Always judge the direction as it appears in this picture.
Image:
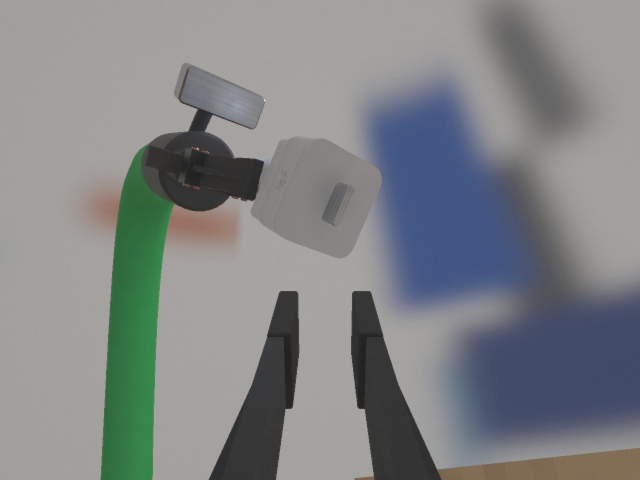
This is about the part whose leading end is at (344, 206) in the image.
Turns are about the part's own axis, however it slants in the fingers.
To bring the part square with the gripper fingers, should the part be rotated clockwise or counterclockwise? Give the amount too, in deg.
7 degrees counterclockwise
